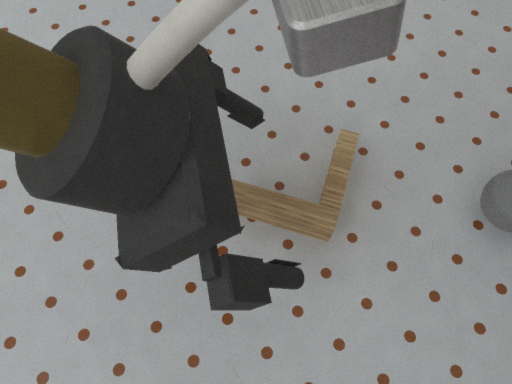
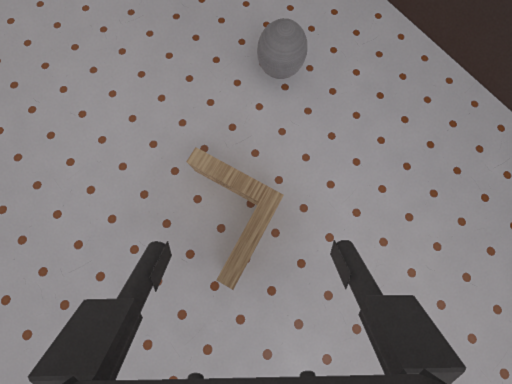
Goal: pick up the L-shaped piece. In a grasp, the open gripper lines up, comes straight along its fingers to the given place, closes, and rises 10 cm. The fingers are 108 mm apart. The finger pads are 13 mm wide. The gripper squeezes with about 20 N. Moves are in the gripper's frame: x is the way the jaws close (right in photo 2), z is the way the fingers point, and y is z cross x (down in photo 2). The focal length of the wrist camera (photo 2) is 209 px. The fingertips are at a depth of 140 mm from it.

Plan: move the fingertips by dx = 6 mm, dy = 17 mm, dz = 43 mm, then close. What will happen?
It's held firmly, and lifts cleanly.

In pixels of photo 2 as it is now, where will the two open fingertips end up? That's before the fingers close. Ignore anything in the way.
(197, 226) and (319, 226)

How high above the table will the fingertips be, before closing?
12 mm
